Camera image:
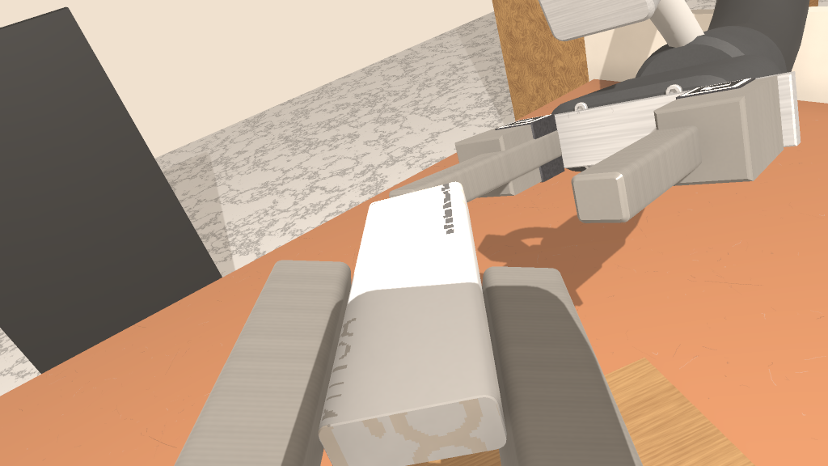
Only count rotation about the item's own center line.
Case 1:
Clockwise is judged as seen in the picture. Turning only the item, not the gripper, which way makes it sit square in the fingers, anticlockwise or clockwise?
clockwise
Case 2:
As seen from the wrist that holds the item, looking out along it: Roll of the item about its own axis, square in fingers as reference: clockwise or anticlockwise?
anticlockwise
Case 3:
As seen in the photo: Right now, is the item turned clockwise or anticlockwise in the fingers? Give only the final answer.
anticlockwise
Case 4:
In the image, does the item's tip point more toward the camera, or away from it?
away
